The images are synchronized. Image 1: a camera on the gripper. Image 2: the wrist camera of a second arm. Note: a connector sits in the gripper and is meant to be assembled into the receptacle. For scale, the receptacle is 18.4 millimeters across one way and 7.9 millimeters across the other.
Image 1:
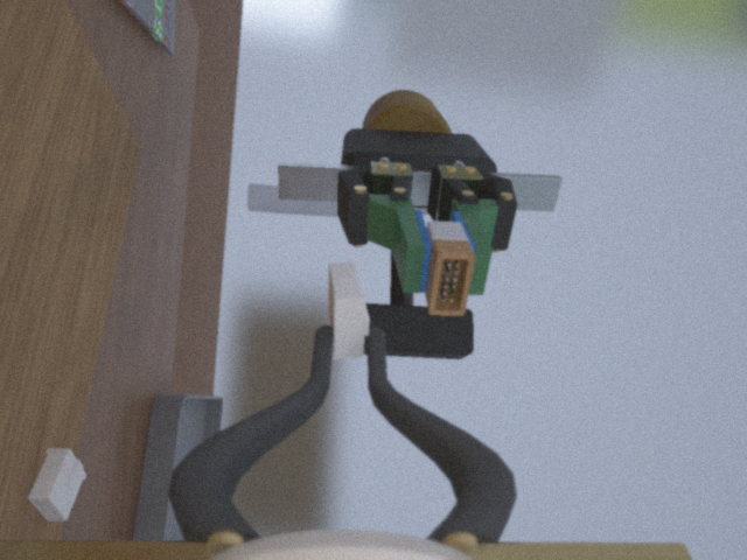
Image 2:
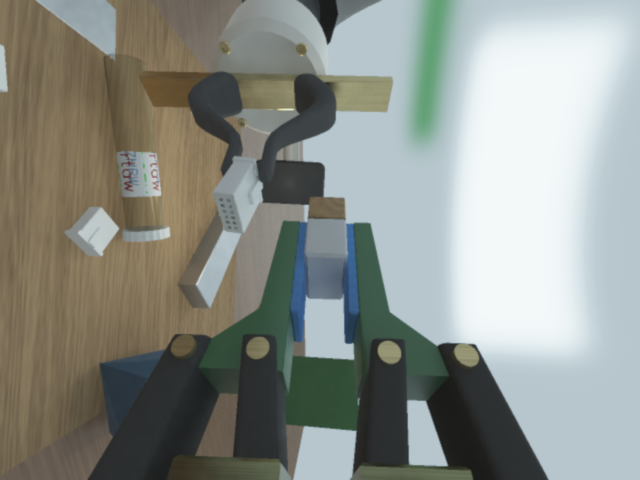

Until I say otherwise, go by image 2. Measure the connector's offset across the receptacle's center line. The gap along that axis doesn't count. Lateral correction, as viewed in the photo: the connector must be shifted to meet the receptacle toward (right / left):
Right
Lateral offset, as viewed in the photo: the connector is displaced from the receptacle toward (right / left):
Left
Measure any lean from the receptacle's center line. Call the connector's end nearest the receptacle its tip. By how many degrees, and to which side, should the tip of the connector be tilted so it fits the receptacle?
8° to the right
